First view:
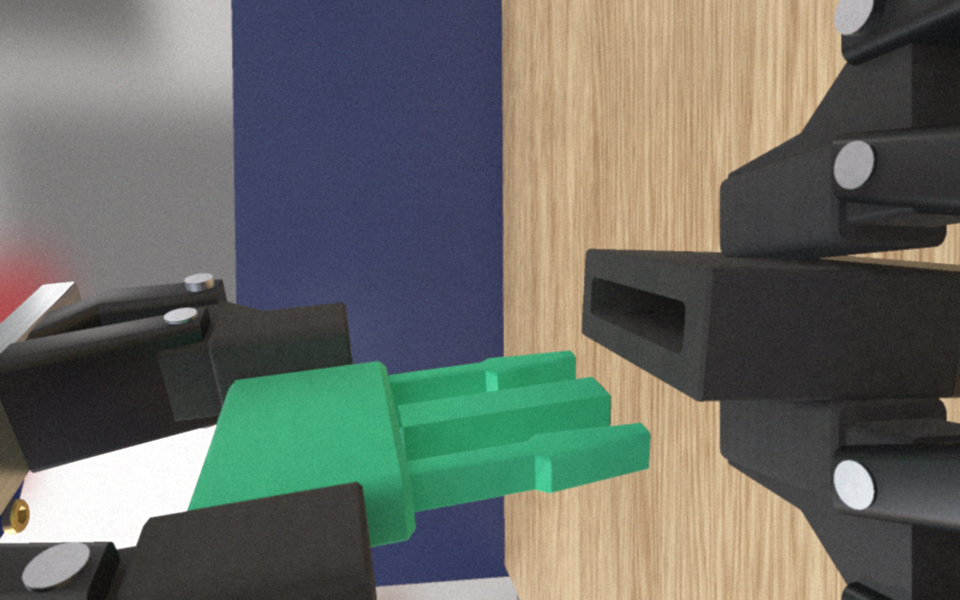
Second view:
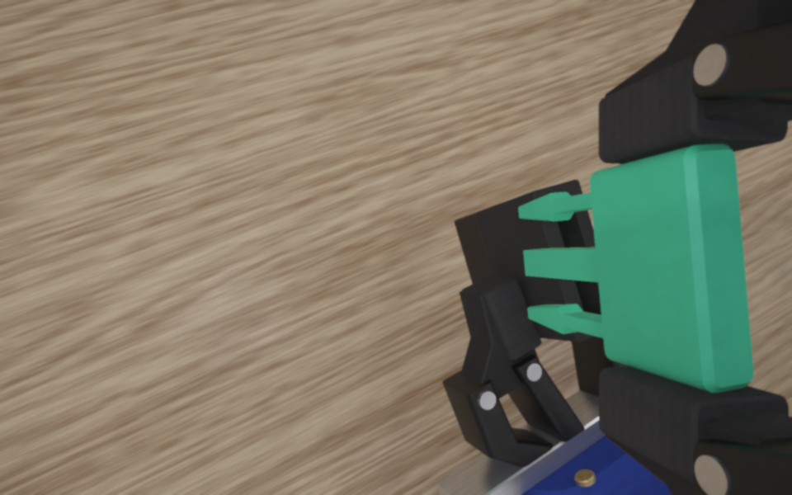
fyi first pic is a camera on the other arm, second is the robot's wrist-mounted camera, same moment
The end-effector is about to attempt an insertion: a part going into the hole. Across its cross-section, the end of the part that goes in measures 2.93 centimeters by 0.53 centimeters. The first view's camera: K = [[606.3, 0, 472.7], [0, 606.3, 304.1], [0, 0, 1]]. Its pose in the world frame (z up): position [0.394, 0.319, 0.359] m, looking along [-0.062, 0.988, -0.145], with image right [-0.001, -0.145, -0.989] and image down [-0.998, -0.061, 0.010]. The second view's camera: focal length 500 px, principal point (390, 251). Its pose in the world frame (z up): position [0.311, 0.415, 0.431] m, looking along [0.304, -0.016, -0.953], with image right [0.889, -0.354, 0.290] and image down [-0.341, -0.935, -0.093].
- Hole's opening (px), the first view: (629, 309)
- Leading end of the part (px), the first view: (603, 401)
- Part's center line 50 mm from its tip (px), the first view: (225, 461)
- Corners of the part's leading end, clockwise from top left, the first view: (569, 349), (651, 432), (649, 470), (569, 379)
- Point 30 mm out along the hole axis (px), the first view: (399, 306)
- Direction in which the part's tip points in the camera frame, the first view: [0.97, -0.12, 0.19]
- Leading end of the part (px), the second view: (533, 261)
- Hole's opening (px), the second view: (578, 259)
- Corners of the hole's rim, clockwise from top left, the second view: (551, 203), (571, 197), (605, 314), (586, 321)
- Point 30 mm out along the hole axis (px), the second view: (685, 245)
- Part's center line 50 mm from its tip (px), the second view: (717, 267)
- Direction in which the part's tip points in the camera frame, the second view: [-0.22, 0.00, 0.98]
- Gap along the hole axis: 2 mm
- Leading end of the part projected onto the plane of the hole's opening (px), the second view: (530, 262)
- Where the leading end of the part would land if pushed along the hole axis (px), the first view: (614, 401)
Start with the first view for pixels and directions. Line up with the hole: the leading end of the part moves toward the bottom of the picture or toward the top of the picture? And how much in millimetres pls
Up, 13 mm
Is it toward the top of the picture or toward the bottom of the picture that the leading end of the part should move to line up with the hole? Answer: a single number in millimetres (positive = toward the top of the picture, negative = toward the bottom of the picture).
13
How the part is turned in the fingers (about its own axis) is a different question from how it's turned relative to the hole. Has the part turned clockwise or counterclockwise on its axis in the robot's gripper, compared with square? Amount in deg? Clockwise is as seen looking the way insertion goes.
Counterclockwise, 5.7 degrees
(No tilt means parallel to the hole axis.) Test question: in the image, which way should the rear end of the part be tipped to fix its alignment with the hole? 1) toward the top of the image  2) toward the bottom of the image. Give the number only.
1
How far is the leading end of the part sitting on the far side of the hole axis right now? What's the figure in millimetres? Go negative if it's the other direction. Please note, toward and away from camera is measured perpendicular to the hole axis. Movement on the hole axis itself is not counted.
6
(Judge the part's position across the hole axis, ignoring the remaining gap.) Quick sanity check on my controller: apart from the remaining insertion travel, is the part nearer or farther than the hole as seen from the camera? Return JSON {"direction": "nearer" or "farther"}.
{"direction": "farther"}
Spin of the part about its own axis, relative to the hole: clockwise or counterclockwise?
Clockwise
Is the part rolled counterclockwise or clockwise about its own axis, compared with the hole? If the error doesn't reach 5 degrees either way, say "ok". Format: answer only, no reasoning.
Clockwise
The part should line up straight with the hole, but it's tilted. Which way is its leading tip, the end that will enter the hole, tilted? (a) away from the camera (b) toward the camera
a
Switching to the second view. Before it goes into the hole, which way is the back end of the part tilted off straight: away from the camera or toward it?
The back end is tilted 6.2° toward the camera.
